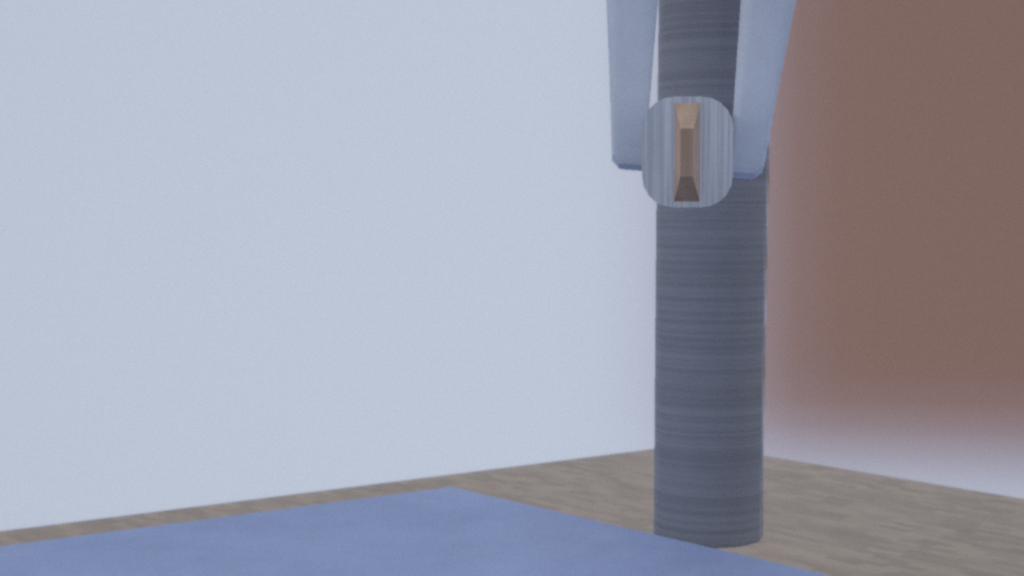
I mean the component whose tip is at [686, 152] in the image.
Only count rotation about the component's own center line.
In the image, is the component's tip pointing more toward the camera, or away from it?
Toward
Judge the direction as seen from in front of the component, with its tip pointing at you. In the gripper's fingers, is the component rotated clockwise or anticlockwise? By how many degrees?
Anticlockwise, 4°
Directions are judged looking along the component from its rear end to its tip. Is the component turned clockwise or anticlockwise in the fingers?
Clockwise
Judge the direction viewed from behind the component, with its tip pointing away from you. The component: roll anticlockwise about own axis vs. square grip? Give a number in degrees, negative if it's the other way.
-4
